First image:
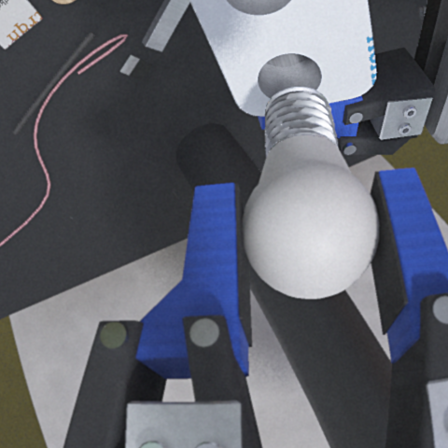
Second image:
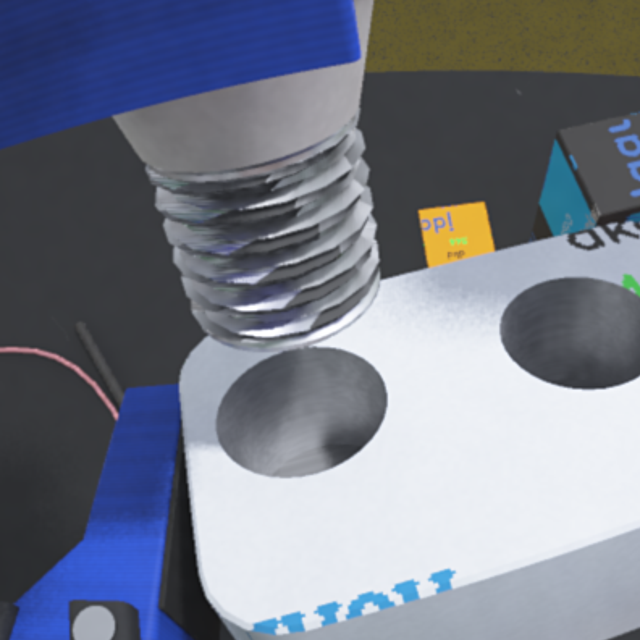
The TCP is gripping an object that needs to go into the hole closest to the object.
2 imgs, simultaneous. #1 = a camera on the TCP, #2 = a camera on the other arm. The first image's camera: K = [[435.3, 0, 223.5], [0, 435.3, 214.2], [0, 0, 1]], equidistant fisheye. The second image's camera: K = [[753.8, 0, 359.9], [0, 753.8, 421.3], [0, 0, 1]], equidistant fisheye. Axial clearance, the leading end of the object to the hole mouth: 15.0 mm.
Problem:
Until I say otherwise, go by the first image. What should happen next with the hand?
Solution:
Shift the object 0.07 cm left and 0.20 cm to the far side. Then push it straight in.

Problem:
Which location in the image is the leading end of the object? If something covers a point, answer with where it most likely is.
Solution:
(297, 110)

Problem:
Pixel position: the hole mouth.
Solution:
(289, 79)

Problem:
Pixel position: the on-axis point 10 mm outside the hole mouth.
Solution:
(293, 103)

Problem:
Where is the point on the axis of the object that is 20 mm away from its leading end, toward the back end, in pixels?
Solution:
(304, 171)

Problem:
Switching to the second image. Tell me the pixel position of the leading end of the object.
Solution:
(287, 293)

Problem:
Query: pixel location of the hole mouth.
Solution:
(300, 407)

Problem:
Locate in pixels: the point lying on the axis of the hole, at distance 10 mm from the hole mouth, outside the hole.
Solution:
(277, 335)

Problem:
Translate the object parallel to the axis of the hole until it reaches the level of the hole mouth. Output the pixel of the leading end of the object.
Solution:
(320, 407)

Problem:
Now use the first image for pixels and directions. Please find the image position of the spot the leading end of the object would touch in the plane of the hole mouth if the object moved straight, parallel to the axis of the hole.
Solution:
(291, 73)

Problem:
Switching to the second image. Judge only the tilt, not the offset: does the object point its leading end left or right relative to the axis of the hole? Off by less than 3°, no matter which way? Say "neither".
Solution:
neither
